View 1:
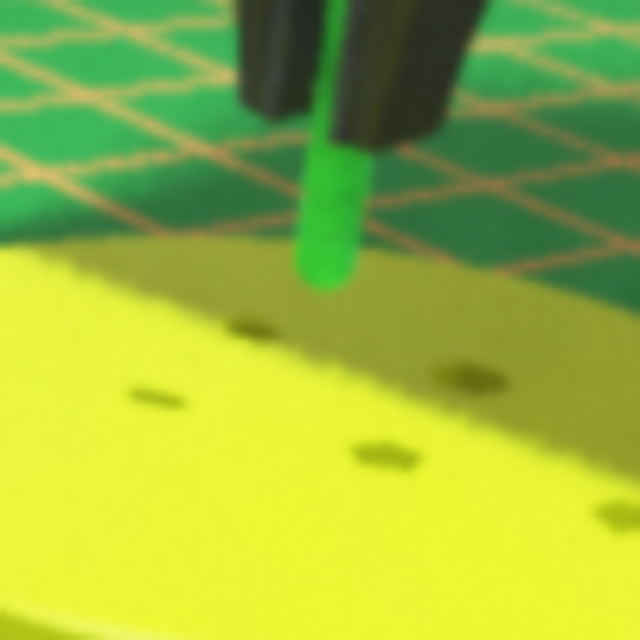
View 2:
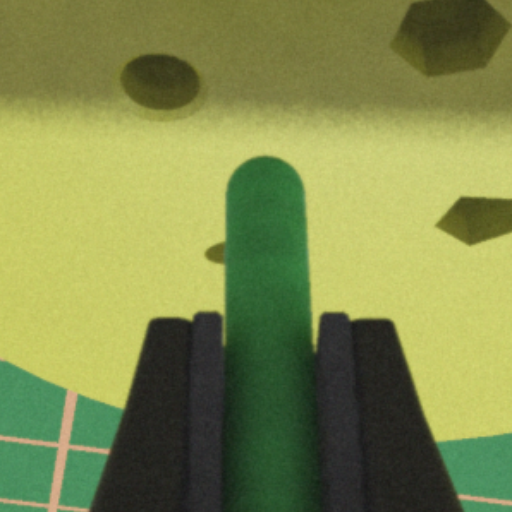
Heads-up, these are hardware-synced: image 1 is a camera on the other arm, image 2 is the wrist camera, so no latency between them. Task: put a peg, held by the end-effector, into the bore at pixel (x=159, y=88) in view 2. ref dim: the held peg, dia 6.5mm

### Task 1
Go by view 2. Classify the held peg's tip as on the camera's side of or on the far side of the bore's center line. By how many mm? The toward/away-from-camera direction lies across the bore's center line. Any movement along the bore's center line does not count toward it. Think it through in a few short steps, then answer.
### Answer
View 2: tip at (264, 165), bore at (159, 88)
View 1: tip at (321, 288), bore at (252, 327)
Let g be the gap along the axis, d the offset away from view 2's camera, and s the offset to the right in view 2
s ≈ 9.4 mm
In view 2 it looks 5.2 mm out along the axis: 0.71 g + 0.7 d - 0.05 s = 5.2
In view 1 it looks 4.7 mm out along the axis: 0.94 g - 0.26 d - 0.22 s = 4.7
Solving: g = 7.4 mm, d = 0.6 mm
Final answer: 0.6 mm to the far side
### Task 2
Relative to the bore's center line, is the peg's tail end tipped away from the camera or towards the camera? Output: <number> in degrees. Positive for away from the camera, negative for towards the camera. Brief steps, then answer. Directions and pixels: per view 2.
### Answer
If it were straight, the peg would be seen about 49° from end-on
It's seen about 49° from end-on
Its tail end leans 49 - 49 = 0°
Final answer: 0
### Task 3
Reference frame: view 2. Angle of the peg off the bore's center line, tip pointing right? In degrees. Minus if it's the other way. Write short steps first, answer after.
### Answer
Tip at (264, 165)
20 mm back along its center line: (269, 379)
If it were straight, that would be at (258, 379)
The difference has a component of 10.7 px right
At about 14.14 px/mm, that's 10.7 / 14.14 = 0.8 mm
Its tail end leans asin(0.8 / 20) = 2° that way, so its tip points left
Final answer: -2
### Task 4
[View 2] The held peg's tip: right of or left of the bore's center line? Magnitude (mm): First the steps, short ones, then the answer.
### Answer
Tip at (264, 165), bore at (159, 88)
Gap along the axis ≈ 7.4 mm
Pushed straight in, it lands at (266, 101)
Its miss has a component of 107.5 px right
Scale that way ≈ 11.47 px/mm
Offset = 107.5 / 11.47 = 9.4 mm
Final answer: 9.4 mm right
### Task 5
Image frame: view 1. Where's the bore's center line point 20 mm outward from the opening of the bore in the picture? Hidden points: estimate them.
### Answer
(270, 144)
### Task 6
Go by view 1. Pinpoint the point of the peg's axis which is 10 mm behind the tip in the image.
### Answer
(334, 195)
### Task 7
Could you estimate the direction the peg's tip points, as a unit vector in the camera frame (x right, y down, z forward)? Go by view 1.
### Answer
[-0.12, 0.84, 0.53]
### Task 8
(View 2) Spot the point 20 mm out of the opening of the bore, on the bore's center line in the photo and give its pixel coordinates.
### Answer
(136, 278)
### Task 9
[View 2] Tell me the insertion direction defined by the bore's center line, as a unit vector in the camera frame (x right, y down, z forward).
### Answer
[0.05, -0.78, 0.62]
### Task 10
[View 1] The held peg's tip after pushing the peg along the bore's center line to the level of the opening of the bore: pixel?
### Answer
(313, 355)
